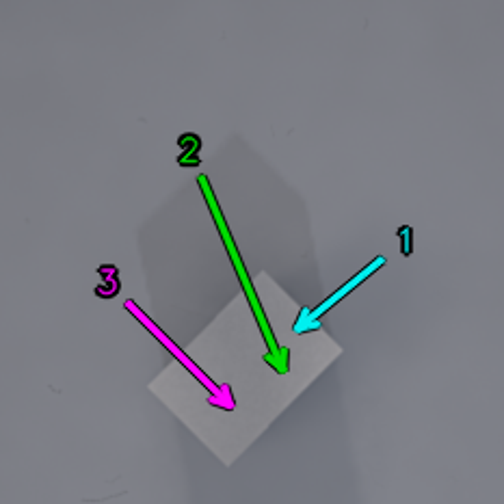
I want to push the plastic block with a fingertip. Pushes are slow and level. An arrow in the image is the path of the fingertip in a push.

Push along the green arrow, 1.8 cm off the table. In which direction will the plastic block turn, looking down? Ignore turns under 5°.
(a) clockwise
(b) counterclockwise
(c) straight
a

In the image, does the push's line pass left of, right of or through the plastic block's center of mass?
Right of it

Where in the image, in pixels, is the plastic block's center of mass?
(248, 369)

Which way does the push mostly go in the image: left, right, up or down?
down

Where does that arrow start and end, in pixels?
From (201, 178) to (282, 369)
